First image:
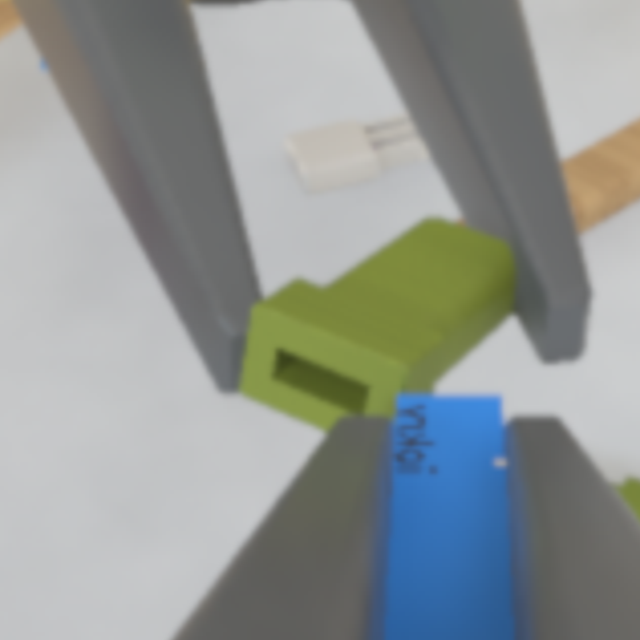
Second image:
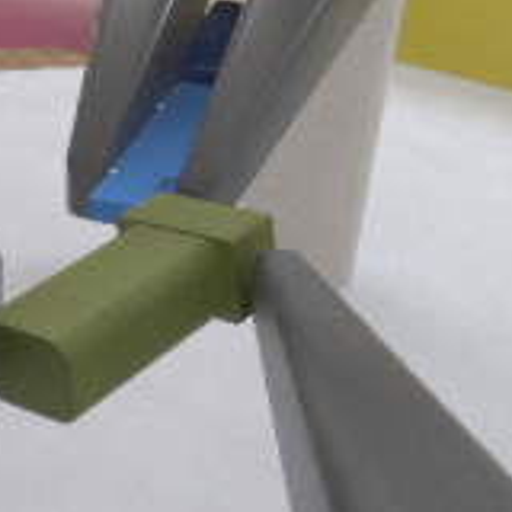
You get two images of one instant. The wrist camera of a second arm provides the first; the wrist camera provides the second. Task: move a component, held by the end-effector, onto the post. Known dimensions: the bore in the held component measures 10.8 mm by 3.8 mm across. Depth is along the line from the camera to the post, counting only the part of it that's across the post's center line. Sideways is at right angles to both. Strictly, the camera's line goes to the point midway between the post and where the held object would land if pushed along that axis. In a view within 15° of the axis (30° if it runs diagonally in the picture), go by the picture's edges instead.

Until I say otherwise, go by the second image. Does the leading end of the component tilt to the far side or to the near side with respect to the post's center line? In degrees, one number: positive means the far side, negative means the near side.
-18

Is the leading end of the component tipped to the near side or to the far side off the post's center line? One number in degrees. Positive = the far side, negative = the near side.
-18

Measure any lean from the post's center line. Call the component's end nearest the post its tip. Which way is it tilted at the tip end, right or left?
right

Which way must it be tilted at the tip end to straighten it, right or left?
left

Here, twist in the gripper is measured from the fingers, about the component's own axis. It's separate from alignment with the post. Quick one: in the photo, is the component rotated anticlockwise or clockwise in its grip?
It's rotated anticlockwise in its grip.

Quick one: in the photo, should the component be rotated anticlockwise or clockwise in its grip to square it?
It should be rotated clockwise in its grip.

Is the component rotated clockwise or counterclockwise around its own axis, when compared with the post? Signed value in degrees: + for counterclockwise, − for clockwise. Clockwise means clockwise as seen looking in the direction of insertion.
10

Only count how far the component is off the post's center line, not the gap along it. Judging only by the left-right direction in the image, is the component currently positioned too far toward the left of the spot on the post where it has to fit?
No

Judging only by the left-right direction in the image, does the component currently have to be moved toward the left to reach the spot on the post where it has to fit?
Yes
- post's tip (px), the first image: (449, 408)
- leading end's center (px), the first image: (320, 382)
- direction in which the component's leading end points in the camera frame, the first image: [-0.43, 0.30, -0.85]
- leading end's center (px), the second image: (218, 241)
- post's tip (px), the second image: (126, 215)
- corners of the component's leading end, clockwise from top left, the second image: (157, 189), (273, 212), (282, 295), (167, 267)
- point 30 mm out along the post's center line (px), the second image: (57, 315)
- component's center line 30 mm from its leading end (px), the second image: (53, 351)
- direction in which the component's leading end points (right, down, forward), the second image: [0.64, -0.32, 0.70]
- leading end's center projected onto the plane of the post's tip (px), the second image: (224, 228)
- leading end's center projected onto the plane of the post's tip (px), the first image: (316, 406)
